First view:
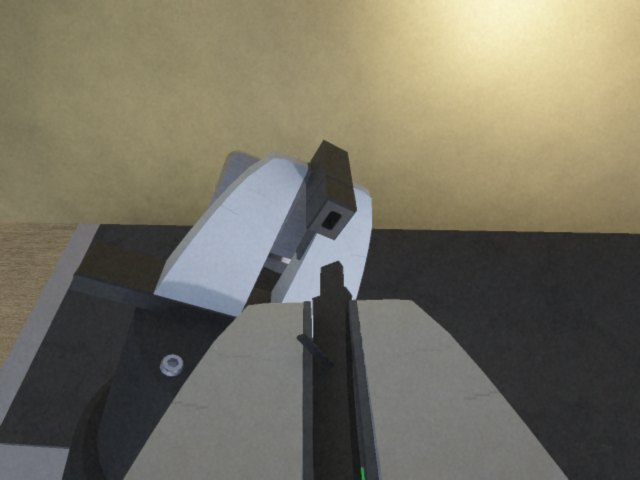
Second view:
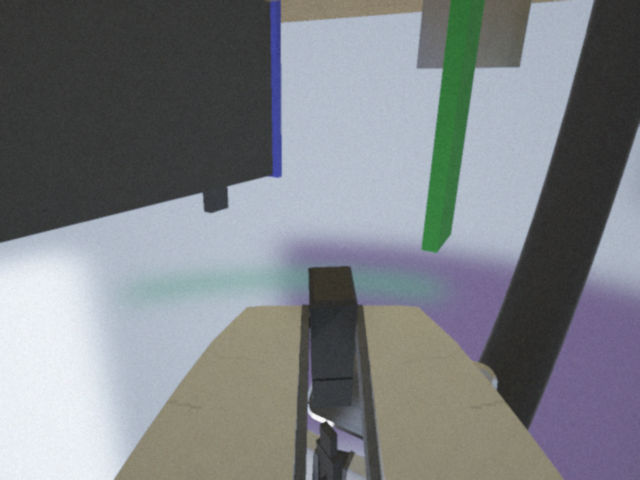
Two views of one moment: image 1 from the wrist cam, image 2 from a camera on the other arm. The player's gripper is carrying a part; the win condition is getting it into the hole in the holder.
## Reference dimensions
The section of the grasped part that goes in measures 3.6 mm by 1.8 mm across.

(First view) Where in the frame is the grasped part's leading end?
(331, 266)
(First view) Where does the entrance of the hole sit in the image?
(331, 220)
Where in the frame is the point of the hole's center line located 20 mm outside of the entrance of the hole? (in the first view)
(337, 302)
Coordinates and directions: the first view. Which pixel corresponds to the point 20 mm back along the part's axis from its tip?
(332, 375)
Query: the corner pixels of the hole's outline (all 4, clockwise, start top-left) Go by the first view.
(331, 210), (342, 215), (330, 230), (320, 226)
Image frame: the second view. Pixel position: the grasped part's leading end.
(328, 429)
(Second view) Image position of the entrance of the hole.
(330, 386)
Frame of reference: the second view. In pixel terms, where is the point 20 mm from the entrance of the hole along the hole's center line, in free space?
(329, 446)
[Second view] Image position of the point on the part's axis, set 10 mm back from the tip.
(329, 458)
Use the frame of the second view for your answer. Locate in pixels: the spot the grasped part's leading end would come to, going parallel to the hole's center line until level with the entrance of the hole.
(328, 394)
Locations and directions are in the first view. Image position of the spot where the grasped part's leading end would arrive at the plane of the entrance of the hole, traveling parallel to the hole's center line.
(329, 227)
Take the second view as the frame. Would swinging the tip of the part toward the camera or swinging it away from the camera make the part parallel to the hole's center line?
toward
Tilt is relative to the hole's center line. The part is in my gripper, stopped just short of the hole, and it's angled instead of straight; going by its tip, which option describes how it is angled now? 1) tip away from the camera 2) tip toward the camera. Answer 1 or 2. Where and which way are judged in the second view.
1
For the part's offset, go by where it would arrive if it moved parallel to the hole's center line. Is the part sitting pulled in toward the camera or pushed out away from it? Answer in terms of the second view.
Pulled in toward the camera, 1 mm.
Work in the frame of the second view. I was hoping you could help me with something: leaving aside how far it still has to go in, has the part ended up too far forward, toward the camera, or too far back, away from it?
forward
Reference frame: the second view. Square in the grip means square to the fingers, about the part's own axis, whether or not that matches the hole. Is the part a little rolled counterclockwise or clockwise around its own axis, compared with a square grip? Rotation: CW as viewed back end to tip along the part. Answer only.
counterclockwise
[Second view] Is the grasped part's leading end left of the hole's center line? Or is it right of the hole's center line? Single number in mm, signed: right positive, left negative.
0
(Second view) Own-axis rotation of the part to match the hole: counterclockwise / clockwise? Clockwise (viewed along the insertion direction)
counterclockwise
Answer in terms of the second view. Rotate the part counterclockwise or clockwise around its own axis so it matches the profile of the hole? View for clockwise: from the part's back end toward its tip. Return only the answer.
counterclockwise
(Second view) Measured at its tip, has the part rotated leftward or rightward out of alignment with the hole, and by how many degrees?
Leftward, 1.7°
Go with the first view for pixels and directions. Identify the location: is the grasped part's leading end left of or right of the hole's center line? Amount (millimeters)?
0 mm
